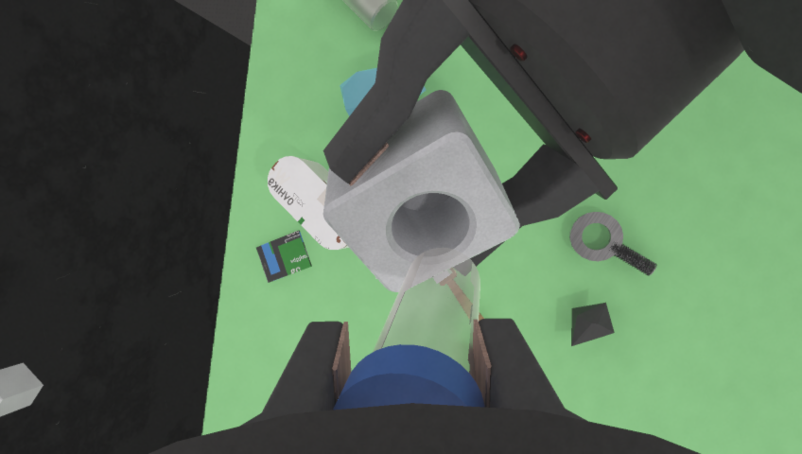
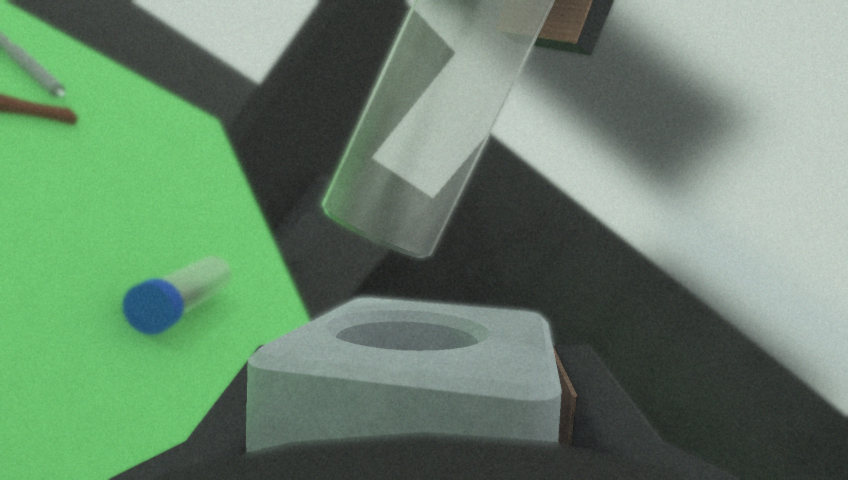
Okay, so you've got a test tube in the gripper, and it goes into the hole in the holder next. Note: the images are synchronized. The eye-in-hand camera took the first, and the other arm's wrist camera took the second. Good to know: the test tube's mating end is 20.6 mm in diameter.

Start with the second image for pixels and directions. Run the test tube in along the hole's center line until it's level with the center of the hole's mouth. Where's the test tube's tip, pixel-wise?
(371,321)
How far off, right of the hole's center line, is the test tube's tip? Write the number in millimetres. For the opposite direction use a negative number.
-6.2
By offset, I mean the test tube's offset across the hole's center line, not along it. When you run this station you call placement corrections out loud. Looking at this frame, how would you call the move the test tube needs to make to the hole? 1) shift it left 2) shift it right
2
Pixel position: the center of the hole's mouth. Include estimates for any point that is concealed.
(407,327)
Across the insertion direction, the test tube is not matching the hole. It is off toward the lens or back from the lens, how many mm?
Back from the lens, 3.5 mm.
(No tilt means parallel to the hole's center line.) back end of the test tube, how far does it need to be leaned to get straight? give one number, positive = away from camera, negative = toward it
+4°
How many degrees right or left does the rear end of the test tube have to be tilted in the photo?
23° left.
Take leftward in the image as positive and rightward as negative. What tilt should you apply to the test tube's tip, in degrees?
-23°
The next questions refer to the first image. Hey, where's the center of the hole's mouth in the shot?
(431,229)
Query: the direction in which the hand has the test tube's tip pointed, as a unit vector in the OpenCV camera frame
[0.18, -0.29, 0.94]
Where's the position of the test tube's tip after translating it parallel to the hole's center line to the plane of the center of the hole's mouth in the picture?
(437,247)
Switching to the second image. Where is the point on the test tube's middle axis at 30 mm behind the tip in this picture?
(451,71)
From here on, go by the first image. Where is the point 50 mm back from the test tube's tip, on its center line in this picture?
(417,388)
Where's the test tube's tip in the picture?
(443,280)
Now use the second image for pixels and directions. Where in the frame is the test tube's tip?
(375,233)
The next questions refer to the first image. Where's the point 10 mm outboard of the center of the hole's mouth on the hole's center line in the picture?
(435,250)
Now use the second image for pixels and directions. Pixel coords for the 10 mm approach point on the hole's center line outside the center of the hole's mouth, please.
(410,268)
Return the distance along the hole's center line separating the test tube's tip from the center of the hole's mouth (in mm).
15.2 mm
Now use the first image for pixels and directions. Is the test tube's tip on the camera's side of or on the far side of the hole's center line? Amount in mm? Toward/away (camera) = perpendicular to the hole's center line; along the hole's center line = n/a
Far side, 7.1 mm
